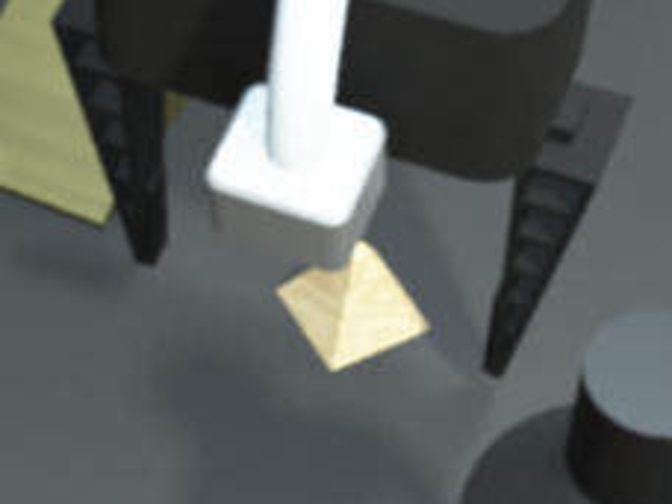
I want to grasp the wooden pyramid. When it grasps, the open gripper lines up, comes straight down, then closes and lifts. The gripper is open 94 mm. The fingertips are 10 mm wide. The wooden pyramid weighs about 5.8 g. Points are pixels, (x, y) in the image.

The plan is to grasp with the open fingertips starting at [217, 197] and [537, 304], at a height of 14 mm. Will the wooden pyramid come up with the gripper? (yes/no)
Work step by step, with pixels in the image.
Way in: clear.
The fingers overlap it by 7 mm from their tips.
They meet a corner or a slope.
That's too steep for friction to hold.
Answer: no
